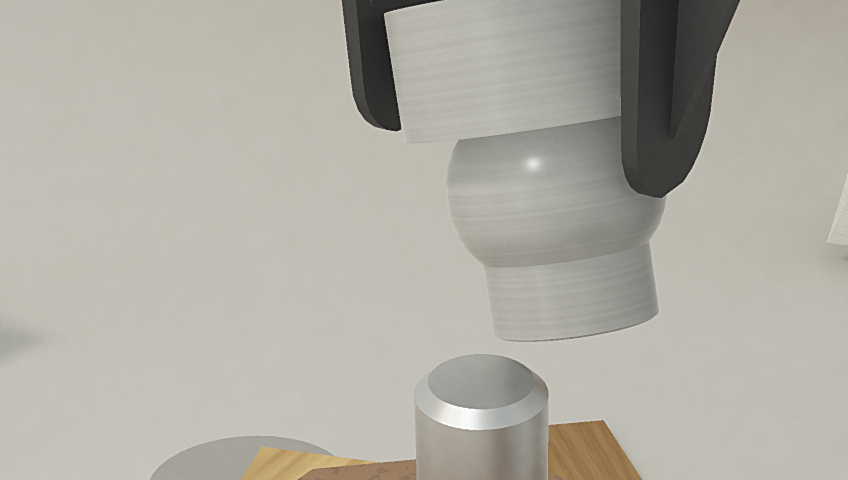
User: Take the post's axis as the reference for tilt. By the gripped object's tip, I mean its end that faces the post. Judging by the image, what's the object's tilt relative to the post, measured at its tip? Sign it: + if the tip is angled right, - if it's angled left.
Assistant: 8.6°

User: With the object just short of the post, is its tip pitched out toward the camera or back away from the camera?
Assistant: Out toward the camera

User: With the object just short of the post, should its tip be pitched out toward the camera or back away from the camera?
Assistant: Back away from the camera

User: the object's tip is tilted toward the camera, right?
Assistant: yes

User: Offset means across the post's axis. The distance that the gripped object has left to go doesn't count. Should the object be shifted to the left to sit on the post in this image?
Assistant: Yes

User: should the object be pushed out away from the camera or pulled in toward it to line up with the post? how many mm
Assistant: pulled in toward the camera, 6 mm
